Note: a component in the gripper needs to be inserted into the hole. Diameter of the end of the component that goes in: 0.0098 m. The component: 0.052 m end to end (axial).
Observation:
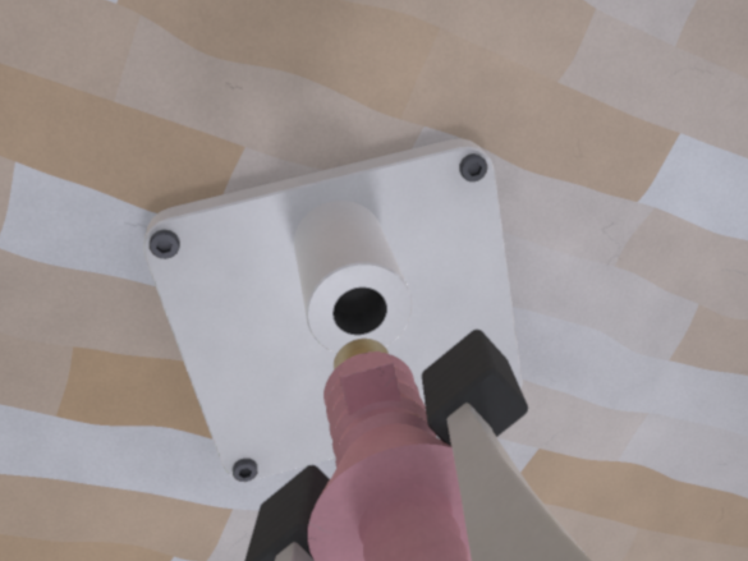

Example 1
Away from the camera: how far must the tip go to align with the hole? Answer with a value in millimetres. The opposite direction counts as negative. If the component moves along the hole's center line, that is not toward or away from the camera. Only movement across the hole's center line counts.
5
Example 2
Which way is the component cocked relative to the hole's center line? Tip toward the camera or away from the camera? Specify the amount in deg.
0°
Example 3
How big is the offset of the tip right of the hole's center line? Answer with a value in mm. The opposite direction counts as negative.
-2
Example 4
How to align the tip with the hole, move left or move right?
Right
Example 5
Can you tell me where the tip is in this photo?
[361, 361]
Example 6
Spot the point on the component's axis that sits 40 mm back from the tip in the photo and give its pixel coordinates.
[413, 547]
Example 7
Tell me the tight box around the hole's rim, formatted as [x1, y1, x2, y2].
[332, 287, 387, 335]
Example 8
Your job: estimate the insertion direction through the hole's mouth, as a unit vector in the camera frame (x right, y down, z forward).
[-0.20, -0.39, 0.90]
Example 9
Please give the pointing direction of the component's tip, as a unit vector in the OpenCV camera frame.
[-0.20, -0.39, 0.90]
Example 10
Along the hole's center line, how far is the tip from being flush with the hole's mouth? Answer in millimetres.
23 mm
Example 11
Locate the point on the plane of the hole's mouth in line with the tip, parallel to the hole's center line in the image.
[343, 296]
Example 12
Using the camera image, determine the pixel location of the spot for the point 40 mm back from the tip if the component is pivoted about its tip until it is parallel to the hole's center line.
[413, 547]
